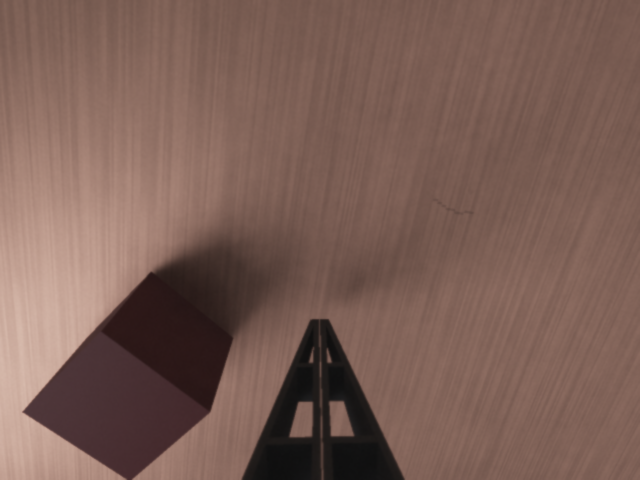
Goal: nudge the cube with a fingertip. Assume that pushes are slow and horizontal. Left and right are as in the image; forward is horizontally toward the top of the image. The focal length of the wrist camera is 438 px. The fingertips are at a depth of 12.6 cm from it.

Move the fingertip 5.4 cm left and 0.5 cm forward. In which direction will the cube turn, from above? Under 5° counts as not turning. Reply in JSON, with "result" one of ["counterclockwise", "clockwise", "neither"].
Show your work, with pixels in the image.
The push goes from [319, 327] to [130, 312].
In the image, it goes mostly left.
The center of mass is at [141, 370]. Projected to the push's height, it's at [149, 355].
The push's line passes above the center of mass.
Pushing left, above the center of mass, turns it counterclockwise.
Answer: {"result": "counterclockwise"}

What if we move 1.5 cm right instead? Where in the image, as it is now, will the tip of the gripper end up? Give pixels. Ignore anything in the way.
[370, 326]

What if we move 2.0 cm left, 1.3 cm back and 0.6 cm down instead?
[254, 352]

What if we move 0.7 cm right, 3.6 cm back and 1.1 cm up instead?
[343, 451]
